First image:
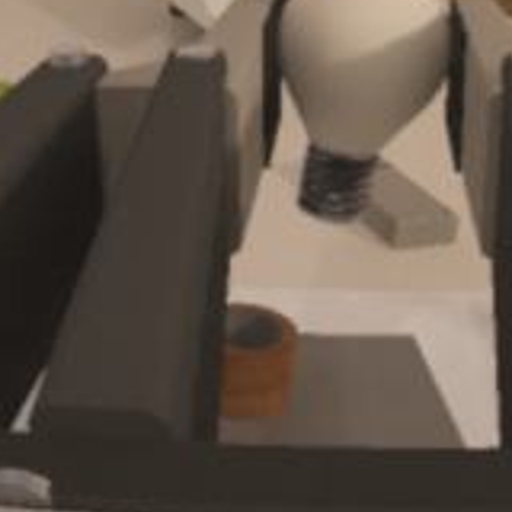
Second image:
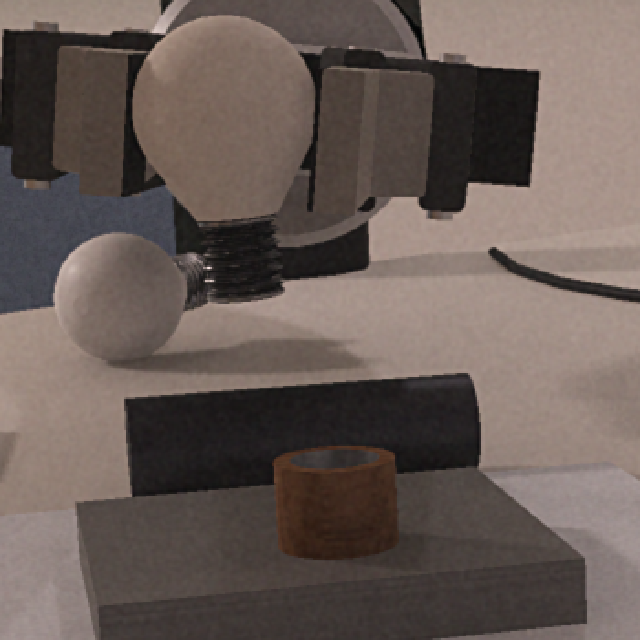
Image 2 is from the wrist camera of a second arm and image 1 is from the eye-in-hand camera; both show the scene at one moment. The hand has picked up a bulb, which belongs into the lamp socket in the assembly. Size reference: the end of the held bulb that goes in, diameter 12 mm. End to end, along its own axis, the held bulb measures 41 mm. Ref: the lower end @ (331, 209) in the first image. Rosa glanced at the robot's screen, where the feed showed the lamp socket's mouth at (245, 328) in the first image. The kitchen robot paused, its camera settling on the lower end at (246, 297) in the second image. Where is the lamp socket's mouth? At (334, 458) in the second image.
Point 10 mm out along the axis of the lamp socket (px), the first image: (250, 277)
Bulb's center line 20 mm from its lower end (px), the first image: (354, 91)
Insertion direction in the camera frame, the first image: [-0.14, 0.95, 0.29]
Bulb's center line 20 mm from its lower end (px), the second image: (230, 161)
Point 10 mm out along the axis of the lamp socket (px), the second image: (331, 392)
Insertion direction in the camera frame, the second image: [0.04, 0.98, 0.17]
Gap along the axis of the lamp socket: 24.6 mm
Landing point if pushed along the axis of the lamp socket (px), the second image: (255, 460)
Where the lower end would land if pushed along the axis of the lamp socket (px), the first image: (313, 340)
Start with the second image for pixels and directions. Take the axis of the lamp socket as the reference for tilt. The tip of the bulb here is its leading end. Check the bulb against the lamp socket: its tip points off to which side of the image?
Right
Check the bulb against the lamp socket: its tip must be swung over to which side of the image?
Left
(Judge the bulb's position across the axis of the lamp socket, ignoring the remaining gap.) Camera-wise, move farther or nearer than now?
Nearer
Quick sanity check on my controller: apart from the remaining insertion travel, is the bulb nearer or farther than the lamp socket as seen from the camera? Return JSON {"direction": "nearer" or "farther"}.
{"direction": "farther"}
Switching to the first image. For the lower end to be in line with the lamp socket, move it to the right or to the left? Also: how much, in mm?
Left, 11.7 mm
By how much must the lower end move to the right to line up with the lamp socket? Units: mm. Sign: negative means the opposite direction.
-11.7
